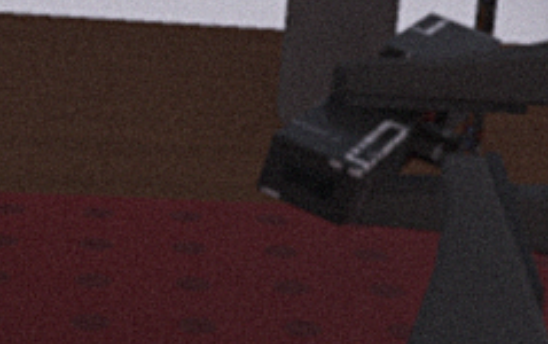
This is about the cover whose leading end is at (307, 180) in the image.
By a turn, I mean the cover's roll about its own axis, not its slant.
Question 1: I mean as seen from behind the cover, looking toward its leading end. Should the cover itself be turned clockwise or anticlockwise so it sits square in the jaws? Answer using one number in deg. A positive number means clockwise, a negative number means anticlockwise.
14
